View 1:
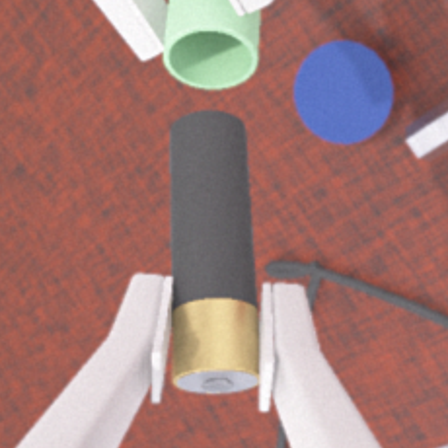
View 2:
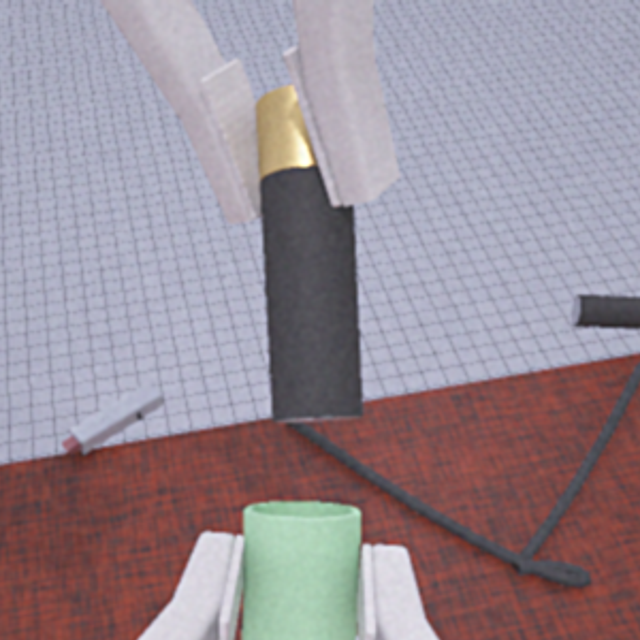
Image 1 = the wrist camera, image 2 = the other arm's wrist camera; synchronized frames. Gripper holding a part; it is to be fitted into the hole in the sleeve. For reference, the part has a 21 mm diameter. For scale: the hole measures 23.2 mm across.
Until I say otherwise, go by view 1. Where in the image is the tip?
[207, 131]

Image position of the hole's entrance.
[210, 59]

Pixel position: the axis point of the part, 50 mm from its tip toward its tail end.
[214, 302]

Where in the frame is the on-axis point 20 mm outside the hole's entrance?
[205, 119]

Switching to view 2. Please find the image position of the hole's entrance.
[302, 509]

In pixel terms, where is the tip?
[317, 419]

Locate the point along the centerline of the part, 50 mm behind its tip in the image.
[306, 195]

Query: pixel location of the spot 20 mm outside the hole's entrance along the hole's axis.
[304, 420]

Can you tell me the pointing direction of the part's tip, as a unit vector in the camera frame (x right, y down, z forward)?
[0.05, 1.00, 0.07]

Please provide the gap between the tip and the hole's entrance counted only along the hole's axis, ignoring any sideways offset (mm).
20.1 mm

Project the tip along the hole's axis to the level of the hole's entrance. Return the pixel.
[315, 506]

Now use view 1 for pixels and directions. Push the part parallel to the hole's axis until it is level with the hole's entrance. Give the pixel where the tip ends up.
[212, 73]

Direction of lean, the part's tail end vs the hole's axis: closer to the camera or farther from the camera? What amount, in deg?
0°

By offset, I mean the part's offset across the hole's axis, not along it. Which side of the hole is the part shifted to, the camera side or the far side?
The far side, 5.6 mm.

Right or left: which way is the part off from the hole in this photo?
It's off to the right.

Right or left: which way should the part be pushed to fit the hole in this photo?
It should be pushed to the left.

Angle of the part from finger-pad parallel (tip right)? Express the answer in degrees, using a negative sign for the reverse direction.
-6

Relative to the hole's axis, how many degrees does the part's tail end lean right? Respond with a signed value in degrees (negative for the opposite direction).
6

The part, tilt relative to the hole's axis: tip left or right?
Left
